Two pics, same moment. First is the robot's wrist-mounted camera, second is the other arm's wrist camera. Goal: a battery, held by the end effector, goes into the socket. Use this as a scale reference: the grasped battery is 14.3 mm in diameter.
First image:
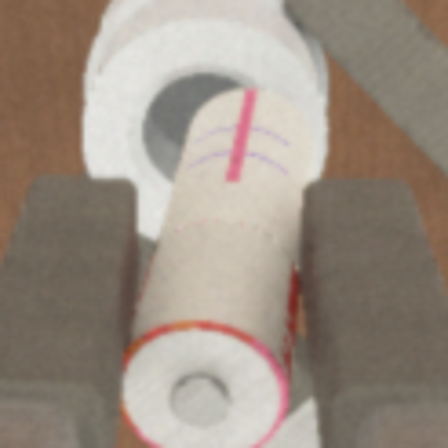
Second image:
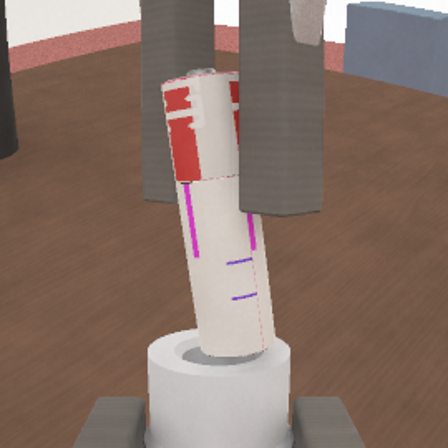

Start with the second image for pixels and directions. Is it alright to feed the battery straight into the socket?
Not yet. Tilt the battery's back end 8° right, pivoting on its leading end. Move the battery 4 mm left and 4 mm away from the camera. Then guide it straight in.
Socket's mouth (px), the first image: (204, 137)
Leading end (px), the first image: (251, 145)
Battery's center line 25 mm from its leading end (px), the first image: (230, 251)
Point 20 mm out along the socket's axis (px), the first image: (201, 200)
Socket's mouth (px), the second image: (219, 349)
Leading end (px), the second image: (238, 345)
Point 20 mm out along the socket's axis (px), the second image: (219, 249)
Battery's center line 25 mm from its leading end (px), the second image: (220, 214)
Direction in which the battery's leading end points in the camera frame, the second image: [0.14, 0.95, 0.28]
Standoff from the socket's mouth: 2 mm
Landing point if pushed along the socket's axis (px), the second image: (238, 356)
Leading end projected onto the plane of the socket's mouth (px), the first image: (250, 139)
